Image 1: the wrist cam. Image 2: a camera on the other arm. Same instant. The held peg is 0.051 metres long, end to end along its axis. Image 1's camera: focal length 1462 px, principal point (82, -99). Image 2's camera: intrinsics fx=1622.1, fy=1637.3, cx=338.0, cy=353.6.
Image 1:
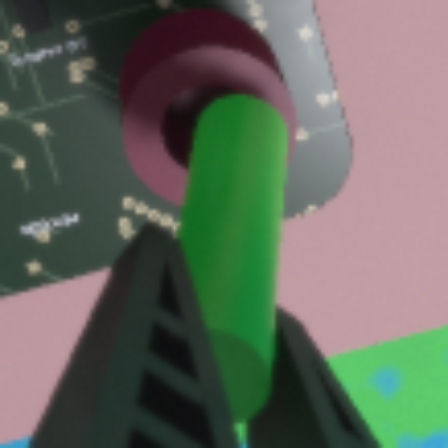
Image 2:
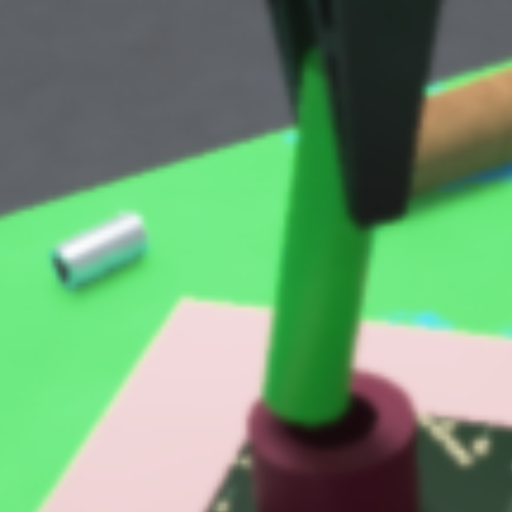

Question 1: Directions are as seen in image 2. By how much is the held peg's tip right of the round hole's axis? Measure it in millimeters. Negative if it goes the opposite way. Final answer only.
-3

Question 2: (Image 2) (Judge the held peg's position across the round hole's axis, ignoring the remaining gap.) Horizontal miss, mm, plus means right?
-3 mm

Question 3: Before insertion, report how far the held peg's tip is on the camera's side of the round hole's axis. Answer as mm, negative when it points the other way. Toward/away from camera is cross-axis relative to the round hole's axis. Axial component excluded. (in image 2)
-2

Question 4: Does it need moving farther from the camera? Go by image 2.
No.

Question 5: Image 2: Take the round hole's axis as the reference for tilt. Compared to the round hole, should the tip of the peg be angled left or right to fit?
Right.

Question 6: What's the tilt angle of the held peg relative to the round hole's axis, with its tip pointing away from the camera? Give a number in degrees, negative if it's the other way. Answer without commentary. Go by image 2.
1

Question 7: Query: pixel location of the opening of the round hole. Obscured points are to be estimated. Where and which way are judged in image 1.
(210, 129)

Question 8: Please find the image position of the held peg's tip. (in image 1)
(241, 135)

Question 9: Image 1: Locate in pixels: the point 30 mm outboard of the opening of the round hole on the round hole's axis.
(232, 230)

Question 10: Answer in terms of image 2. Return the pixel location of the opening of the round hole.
(330, 418)

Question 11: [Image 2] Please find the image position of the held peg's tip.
(304, 395)

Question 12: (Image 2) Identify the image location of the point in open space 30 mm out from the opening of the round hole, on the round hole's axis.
(316, 236)

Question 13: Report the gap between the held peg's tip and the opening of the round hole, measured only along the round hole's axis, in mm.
3 mm

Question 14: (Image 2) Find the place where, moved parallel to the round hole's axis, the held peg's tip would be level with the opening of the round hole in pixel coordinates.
(306, 411)

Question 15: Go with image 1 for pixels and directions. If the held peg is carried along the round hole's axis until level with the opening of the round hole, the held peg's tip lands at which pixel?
(239, 127)

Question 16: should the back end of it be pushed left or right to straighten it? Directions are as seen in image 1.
right

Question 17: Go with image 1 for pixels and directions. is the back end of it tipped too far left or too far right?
left
